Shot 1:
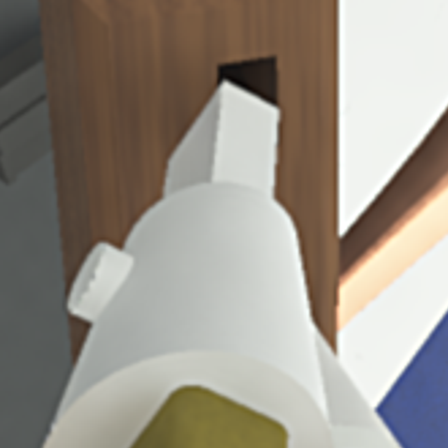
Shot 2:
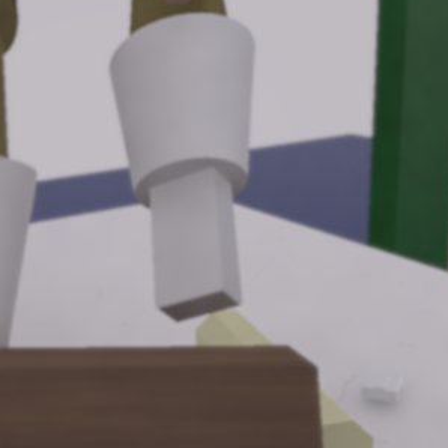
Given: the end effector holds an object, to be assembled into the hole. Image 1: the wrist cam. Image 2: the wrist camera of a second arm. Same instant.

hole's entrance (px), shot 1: (248, 106)
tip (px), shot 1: (223, 132)
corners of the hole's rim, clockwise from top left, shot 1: (216, 64), (277, 55), (278, 146), (219, 156)
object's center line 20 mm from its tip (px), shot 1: (205, 293)
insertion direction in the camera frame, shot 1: [-0.31, -0.44, 0.84]
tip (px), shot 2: (198, 306)
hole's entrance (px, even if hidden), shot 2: (189, 351)
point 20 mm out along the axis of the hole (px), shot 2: (184, 177)
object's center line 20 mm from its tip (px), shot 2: (188, 164)
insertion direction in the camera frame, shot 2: [0.01, 0.97, -0.24]
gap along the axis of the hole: 5.4 mm
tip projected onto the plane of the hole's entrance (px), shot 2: (200, 354)
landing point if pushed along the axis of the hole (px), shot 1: (208, 97)
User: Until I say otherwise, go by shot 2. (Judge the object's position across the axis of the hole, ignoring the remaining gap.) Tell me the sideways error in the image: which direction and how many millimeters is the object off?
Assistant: Right, 1.2 mm
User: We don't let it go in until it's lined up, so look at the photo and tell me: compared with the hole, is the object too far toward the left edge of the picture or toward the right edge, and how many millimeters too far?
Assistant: Toward the right edge, 1.2 mm
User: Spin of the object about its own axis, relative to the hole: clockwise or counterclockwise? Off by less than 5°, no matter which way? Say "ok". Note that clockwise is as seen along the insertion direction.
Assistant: clockwise
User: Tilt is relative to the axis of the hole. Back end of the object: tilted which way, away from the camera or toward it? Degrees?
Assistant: Away from the camera, 17°
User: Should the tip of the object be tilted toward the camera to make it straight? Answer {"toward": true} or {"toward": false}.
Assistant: {"toward": false}
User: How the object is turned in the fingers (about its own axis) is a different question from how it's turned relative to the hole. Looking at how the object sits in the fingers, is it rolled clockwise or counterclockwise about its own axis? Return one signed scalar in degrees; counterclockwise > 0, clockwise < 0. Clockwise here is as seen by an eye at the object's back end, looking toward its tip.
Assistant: -32
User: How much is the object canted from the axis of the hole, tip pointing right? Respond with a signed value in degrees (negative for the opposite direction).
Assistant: 2
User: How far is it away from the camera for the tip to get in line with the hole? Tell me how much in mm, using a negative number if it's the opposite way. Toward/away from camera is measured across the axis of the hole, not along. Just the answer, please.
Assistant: -3.5
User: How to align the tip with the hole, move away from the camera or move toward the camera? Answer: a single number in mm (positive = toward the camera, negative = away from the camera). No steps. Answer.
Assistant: 3.5
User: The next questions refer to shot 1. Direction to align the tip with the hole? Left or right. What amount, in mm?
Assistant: right, 2.7 mm
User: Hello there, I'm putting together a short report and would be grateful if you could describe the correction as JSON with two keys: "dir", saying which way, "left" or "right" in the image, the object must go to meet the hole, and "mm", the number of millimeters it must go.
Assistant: {"dir": "right", "mm": 2.7}
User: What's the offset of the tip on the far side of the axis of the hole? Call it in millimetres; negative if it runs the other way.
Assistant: -2.5
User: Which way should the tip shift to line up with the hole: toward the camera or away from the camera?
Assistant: away
